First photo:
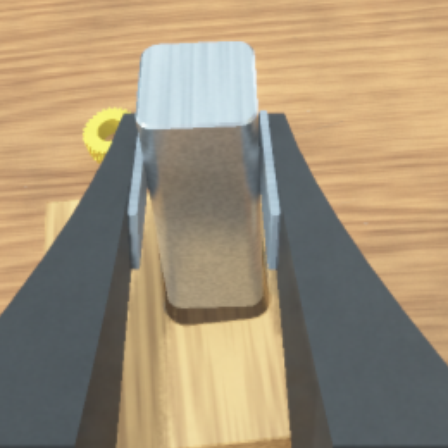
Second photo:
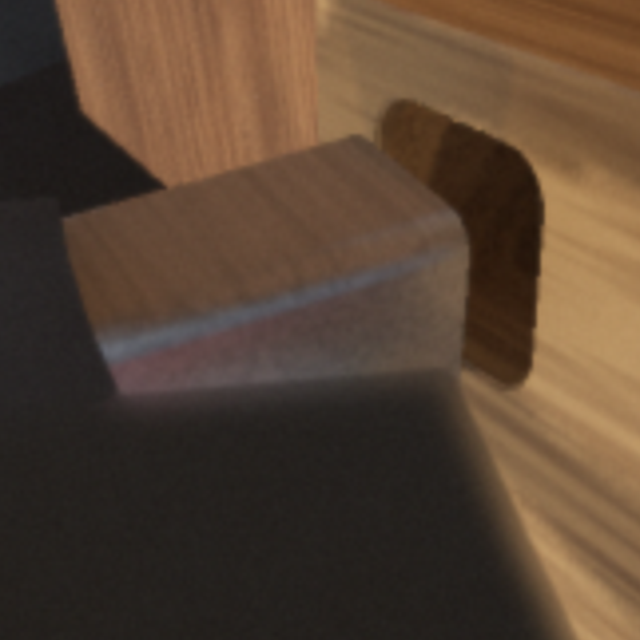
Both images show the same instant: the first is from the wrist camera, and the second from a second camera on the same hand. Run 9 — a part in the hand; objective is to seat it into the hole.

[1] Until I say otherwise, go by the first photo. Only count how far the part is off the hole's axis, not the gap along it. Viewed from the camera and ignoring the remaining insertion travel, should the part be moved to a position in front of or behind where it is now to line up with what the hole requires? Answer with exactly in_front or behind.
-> behind

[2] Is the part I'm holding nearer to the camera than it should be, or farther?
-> It's nearer than it should be.

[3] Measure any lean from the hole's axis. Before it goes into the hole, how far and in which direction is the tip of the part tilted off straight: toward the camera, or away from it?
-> 5° toward the camera

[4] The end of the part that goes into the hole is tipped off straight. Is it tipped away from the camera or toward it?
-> toward

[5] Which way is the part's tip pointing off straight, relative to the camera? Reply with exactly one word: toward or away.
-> toward

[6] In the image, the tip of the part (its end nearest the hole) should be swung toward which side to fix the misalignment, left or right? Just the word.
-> left

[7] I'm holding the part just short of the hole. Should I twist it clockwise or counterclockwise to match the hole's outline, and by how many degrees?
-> Counterclockwise, 6 degrees.

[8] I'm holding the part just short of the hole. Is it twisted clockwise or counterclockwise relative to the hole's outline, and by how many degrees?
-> Clockwise, 6 degrees.
